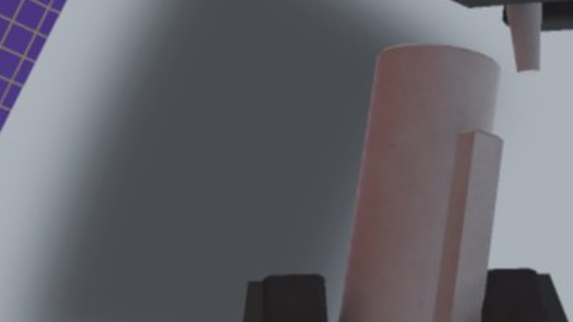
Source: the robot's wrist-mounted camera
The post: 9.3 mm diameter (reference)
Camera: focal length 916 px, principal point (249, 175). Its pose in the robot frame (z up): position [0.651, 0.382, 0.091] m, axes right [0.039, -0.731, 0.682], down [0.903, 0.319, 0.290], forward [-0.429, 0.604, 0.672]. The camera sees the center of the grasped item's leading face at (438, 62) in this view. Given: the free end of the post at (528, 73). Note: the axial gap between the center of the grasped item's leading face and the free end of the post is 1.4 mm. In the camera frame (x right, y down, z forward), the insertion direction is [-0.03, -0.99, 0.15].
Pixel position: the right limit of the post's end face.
(540, 72)
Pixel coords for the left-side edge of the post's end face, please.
(517, 74)
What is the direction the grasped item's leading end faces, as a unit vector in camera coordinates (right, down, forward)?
[0.16, -0.98, 0.15]
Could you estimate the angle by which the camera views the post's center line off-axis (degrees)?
76
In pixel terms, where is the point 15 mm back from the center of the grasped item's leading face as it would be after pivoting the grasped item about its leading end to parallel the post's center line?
(446, 193)
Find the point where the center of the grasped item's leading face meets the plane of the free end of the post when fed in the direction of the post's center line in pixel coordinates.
(438, 50)
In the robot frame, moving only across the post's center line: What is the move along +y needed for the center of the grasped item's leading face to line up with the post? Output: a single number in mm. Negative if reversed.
-2.9
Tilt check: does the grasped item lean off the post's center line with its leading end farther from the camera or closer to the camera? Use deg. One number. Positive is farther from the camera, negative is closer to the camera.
3
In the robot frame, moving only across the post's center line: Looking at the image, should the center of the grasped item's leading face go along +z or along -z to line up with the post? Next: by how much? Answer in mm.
17.2 mm +z
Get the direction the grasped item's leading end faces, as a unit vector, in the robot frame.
[-0.94, -0.34, -0.07]
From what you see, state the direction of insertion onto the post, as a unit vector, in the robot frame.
[-0.96, -0.21, -0.20]
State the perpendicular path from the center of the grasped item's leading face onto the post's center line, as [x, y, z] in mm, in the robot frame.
[-3.1, -2.9, 17.2]
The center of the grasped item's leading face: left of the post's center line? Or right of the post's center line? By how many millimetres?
10.3 mm left
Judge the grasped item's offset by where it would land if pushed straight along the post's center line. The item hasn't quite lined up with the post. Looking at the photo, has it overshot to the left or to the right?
It has overshot to the left.
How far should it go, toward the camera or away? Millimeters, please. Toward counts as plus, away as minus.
-14.5 mm
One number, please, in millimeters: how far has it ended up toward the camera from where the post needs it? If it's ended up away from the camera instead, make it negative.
+14.5 mm
